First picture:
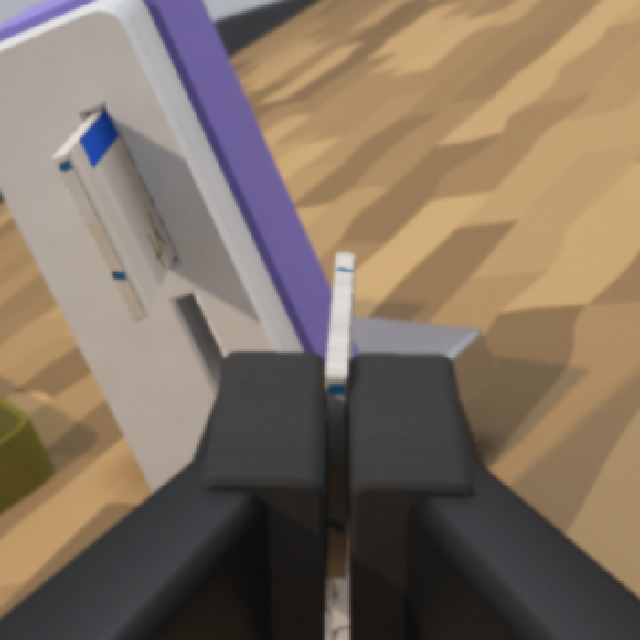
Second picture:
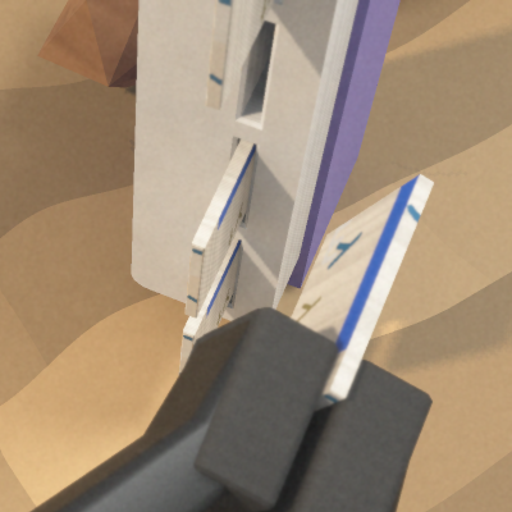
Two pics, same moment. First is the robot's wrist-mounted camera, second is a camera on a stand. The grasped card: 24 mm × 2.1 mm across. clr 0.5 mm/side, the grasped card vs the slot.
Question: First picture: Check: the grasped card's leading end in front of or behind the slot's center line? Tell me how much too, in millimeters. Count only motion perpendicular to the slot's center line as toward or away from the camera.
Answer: In front, 17.4 mm
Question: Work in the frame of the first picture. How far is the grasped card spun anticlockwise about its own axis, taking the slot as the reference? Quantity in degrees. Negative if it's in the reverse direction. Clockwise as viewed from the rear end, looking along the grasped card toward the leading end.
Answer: -22
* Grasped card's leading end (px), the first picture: [345, 339]
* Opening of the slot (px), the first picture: [218, 370]
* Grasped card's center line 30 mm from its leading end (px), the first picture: [336, 469]
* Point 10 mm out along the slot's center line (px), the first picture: [208, 404]
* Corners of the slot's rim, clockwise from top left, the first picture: [174, 301], [193, 294], [260, 437], [242, 443]
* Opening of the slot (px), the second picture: [256, 75]
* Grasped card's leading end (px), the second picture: [378, 208]
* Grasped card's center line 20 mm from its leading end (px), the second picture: [324, 335]
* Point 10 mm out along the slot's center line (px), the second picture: [229, 130]
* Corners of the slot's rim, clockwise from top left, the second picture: [253, 19], [274, 26], [258, 126], [239, 119]
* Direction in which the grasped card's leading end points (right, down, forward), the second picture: [0.43, -0.82, 0.37]
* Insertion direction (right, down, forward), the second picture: [0.43, -0.82, 0.37]
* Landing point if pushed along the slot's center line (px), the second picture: [421, 106]
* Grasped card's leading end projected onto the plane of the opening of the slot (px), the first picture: [348, 285]
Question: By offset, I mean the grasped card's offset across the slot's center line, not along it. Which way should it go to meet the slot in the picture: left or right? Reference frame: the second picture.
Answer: Left
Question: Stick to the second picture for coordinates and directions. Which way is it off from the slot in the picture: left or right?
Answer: Right
